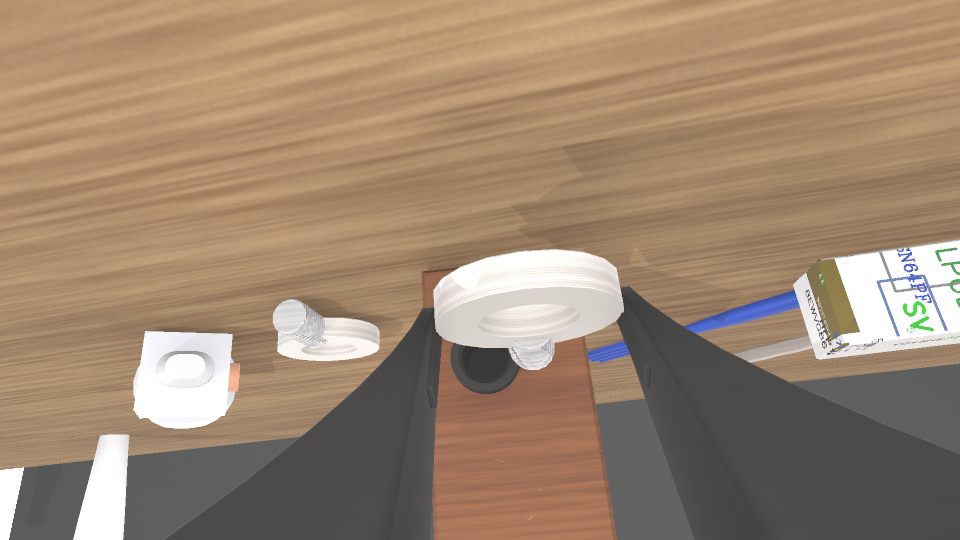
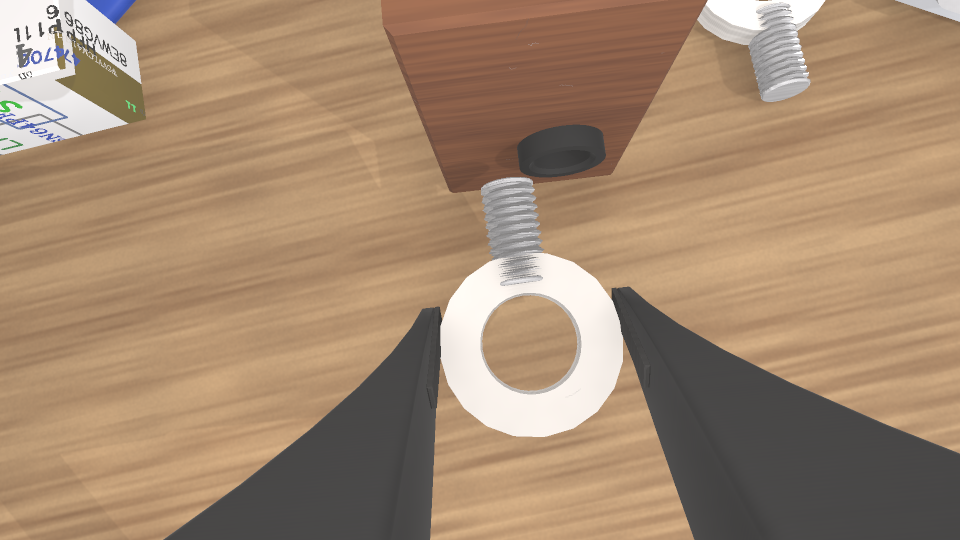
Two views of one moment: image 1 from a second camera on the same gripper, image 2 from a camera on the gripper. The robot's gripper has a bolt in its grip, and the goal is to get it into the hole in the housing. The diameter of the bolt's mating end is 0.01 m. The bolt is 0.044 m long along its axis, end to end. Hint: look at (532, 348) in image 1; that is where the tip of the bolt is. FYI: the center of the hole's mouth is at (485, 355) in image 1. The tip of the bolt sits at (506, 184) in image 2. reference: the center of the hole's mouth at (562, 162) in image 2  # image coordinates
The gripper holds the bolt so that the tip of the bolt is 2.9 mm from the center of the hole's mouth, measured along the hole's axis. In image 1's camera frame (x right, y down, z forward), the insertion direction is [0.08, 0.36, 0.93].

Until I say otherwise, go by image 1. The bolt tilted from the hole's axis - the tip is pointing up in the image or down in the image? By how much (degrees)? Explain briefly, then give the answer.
Tip at (532, 348)
30 mm back along its center line: (526, 302)
If it were straight, that would be at (533, 307)
The difference has a component of 5.1 px up in the image
At about 5.77 px/mm, that's 5.1 / 5.77 = 0.9 mm
Its tail end leans asin(0.9 / 30) = 2° that way, so its tip points down in the image
Answer: down, 2 degrees

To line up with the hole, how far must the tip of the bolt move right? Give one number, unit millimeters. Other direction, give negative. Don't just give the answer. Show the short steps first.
Tip at (532, 348), hole at (485, 355)
Gap along the axis ≈ 2.9 mm
Pushed straight in, it lands at (532, 351)
Its miss has a component of 47.1 px right
Scale that way ≈ 4.5 px/mm
Offset = 47.1 / 4.5 = 10.5 mm
Answer: -10.5

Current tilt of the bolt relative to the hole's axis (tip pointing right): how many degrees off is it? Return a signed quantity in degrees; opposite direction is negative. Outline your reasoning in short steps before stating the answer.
Tip at (532, 348)
30 mm back along its center line: (526, 302)
If it were straight, that would be at (533, 307)
The difference has a component of 6.8 px left
At about 6.06 px/mm, that's 6.8 / 6.06 = 1.1 mm
Its tail end leans asin(1.1 / 30) = 2° that way, so its tip points right
Answer: 2

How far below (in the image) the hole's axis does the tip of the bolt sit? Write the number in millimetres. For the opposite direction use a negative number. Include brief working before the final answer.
Tip at (532, 348), hole at (485, 355)
Gap along the axis ≈ 2.9 mm
Pushed straight in, it lands at (532, 351)
Its miss has a component of 3.7 px up in the image
Scale that way ≈ 4.44 px/mm
Offset = 3.7 / 4.44 = 0.8 mm
Answer: -0.8

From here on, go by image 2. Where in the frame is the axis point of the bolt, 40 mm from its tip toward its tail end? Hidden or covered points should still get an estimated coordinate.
(539, 407)

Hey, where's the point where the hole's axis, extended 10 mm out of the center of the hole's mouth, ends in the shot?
(569, 216)

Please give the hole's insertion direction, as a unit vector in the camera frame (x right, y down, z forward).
[-0.10, -0.98, 0.15]

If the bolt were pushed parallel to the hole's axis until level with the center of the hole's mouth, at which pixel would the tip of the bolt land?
(504, 169)
